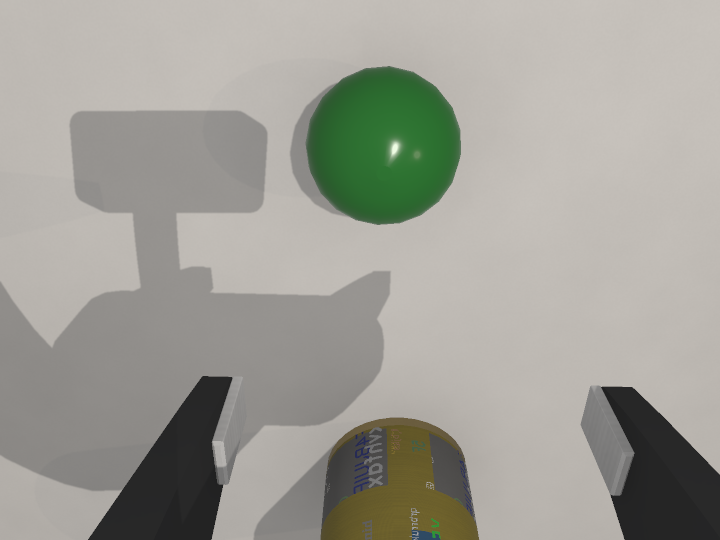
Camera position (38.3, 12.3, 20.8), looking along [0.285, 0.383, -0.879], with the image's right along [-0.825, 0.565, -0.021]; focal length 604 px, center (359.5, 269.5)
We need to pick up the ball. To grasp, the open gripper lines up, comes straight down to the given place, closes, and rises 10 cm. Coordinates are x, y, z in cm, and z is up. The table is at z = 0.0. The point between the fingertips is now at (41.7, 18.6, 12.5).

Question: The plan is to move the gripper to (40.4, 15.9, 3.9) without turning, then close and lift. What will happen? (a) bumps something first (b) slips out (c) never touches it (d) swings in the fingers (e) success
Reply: b

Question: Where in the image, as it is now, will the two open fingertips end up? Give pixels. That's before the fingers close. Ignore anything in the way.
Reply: (275, 111) and (491, 116)

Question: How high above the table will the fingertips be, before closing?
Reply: 3.9 cm

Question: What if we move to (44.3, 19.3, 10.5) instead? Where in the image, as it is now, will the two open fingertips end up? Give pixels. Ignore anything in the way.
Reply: (191, 407) and (460, 414)
